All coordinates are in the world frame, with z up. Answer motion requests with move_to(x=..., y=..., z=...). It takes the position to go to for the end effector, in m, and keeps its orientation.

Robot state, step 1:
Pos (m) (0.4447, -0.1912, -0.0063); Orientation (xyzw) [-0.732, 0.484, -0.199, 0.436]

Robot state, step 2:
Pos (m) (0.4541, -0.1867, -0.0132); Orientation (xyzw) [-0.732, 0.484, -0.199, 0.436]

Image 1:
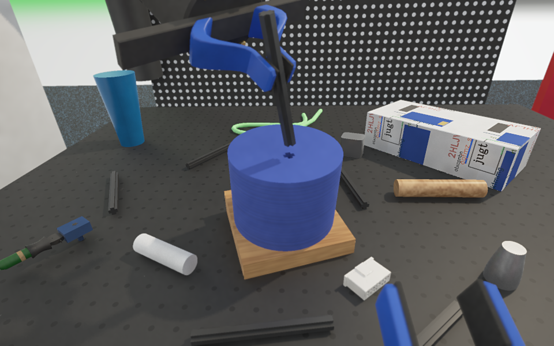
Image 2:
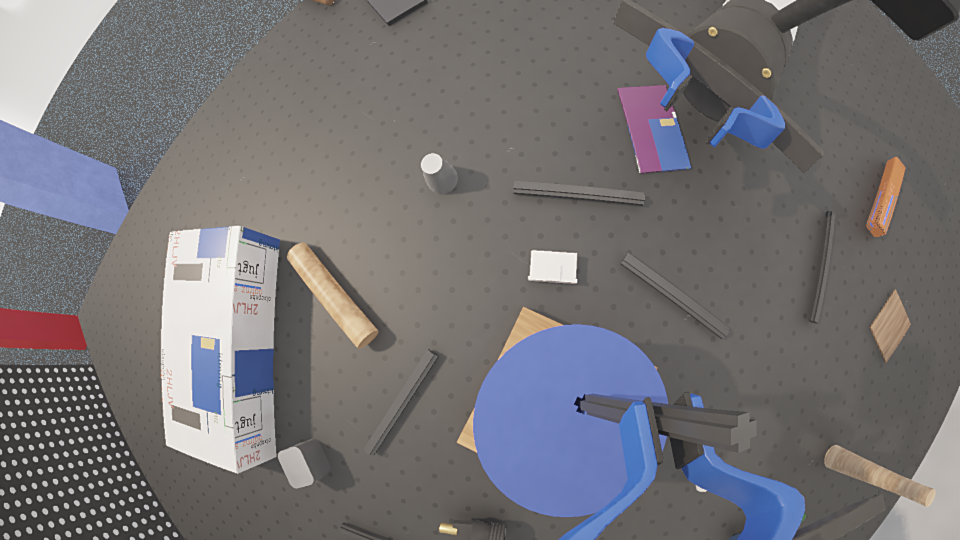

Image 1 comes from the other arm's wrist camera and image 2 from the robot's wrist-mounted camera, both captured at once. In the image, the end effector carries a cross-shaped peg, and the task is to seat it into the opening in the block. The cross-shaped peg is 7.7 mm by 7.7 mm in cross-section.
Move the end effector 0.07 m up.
move_to(x=0.4541, y=-0.1867, z=0.0568)
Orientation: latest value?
[-0.732, 0.484, -0.199, 0.436]
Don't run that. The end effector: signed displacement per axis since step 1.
(0.0094, 0.0045, -0.0069)
